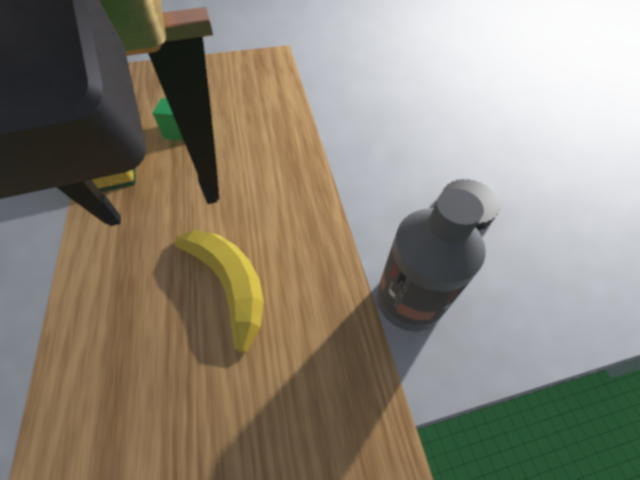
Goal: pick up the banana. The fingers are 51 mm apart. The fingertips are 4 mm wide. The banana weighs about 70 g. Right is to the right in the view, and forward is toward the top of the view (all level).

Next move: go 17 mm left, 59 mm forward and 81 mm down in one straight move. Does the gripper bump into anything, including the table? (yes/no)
no
